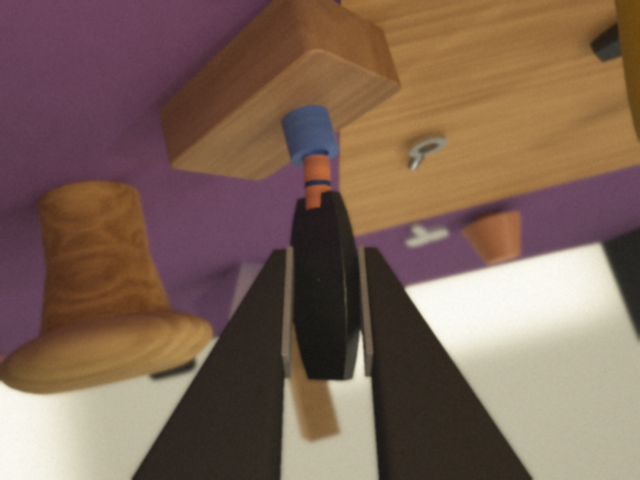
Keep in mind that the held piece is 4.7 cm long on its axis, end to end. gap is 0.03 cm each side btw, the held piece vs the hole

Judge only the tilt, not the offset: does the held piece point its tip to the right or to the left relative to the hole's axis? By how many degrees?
right, 11°
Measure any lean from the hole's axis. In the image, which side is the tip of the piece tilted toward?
Right
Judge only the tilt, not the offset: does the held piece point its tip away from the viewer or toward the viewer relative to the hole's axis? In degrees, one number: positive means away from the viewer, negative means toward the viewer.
-5
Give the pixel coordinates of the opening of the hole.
(315, 156)
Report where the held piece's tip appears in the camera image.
(315, 158)
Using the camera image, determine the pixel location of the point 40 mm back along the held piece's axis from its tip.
(327, 345)
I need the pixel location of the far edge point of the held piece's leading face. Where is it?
(317, 162)
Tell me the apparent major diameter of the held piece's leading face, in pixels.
26 px
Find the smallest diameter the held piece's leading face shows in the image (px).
8 px
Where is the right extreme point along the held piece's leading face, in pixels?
(328, 157)
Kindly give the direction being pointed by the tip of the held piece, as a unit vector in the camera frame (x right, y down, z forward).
[-0.06, -0.99, 0.14]
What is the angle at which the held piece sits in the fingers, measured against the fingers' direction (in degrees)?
36°
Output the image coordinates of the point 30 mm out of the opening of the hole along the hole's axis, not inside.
(350, 288)
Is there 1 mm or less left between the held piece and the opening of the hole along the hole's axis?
yes
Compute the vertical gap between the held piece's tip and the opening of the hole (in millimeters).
0.7 mm
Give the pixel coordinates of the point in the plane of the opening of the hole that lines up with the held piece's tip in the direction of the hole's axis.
(315, 155)
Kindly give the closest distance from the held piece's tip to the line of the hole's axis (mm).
0.1 mm
